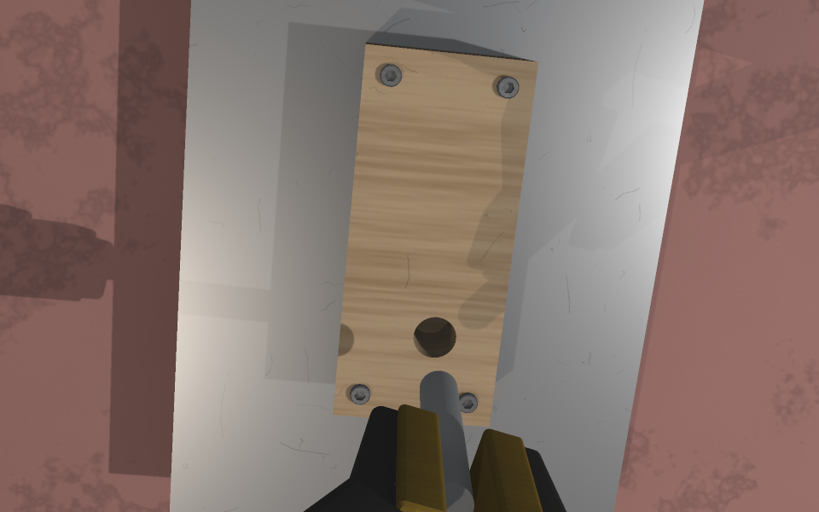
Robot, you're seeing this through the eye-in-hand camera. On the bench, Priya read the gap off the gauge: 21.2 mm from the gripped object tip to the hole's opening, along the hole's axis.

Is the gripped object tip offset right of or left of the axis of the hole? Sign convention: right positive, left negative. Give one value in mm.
-1.3

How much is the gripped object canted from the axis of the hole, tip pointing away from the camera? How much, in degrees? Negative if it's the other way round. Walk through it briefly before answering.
If it were straight, the gripped object would be seen about 24° from end-on
It's seen about 23° from end-on
Its back end leans 24 - 23 = 1° closer to the camera, so its tip points farther from the camera
Final answer: 1

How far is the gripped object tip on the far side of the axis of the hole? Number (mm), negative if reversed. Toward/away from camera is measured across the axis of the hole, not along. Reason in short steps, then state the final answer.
Tip at (438, 388), hole at (434, 337)
Gap along the axis ≈ 21.2 mm
Pushed straight in, it lands at (430, 348)
Its miss has a component of 10.4 px farther from the camera
Scale that way ≈ 4.41 px/mm
Offset = 10.4 / 4.41 = 2.4 mm
Final answer: 2.4
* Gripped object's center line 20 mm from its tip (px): (442, 434)
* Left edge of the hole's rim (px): (413, 341)
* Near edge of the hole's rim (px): (430, 317)
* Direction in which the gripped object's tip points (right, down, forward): [0.00, -0.24, 0.97]
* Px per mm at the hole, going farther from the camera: 4.4
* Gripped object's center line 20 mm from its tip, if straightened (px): (447, 435)
